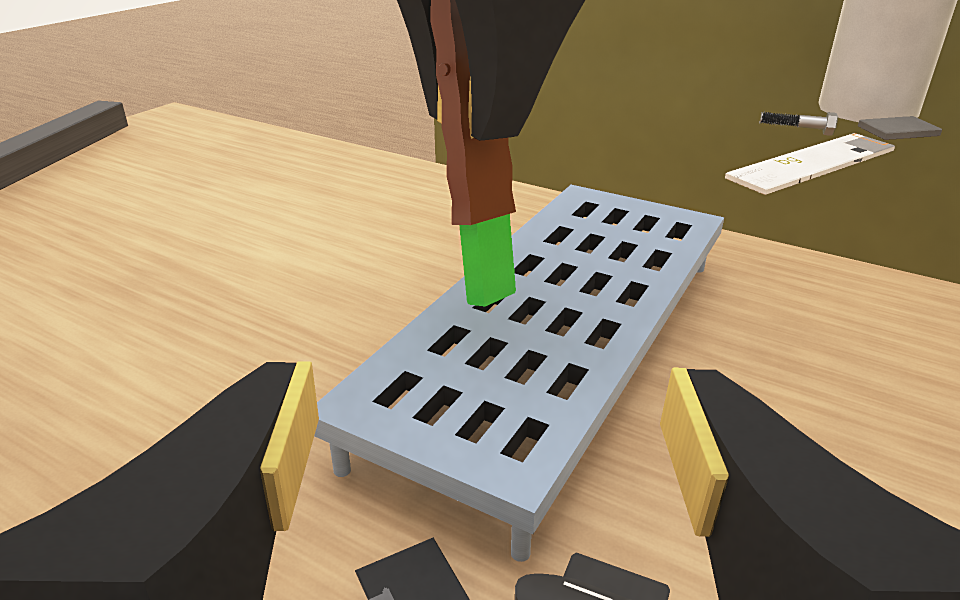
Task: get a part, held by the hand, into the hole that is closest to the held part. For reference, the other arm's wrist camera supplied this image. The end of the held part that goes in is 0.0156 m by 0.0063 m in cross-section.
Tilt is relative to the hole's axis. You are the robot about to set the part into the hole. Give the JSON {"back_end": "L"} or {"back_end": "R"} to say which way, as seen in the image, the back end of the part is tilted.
{"back_end": "L"}
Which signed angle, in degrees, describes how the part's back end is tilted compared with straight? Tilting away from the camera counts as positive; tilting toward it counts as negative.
+17°
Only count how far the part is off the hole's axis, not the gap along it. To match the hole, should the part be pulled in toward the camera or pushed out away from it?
Pulled in
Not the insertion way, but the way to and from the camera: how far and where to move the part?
2.3 mm closer to the camera
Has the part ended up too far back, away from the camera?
Yes
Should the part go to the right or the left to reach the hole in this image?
The left
